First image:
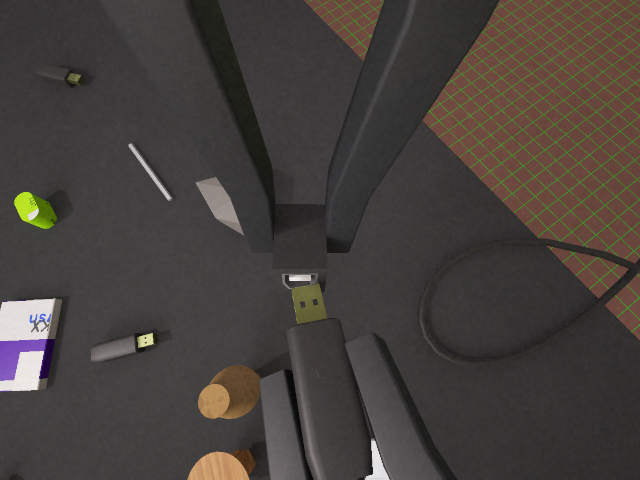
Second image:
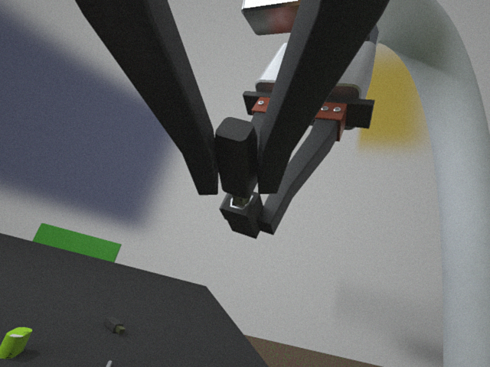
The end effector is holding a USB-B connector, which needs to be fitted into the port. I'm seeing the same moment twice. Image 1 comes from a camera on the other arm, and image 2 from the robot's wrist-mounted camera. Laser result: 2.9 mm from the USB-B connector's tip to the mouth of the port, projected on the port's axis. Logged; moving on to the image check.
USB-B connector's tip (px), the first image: x=305, y=291
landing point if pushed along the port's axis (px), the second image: x=242, y=202
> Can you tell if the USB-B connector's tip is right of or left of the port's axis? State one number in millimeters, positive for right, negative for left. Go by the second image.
1
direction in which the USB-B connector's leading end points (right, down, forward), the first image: [-0.20, -0.79, 0.58]
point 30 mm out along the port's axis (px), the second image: x=224, y=160
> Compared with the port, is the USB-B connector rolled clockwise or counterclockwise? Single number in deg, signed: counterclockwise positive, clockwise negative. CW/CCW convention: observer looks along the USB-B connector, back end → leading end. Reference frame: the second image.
1.8
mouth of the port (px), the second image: x=240, y=200
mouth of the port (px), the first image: x=300, y=281
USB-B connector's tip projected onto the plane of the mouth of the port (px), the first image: x=305, y=282
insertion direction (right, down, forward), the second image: [0.21, 0.63, 0.75]
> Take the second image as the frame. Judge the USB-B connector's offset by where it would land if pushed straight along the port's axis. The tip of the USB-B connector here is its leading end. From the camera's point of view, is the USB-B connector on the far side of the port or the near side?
The near side
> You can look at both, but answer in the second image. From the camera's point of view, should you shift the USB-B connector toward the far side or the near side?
The far side
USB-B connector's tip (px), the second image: x=241, y=199
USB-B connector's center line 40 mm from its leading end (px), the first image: x=337, y=448
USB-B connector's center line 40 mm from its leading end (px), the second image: x=235, y=141
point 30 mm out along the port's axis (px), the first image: x=299, y=390
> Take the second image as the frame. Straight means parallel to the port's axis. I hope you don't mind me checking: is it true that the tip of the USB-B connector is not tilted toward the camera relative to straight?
Yes
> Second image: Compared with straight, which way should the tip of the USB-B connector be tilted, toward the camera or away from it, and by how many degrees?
Toward the camera, 5.6°
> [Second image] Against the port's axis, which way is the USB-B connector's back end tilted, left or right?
right
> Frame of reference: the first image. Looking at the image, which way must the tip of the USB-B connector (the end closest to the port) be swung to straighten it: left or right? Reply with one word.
right
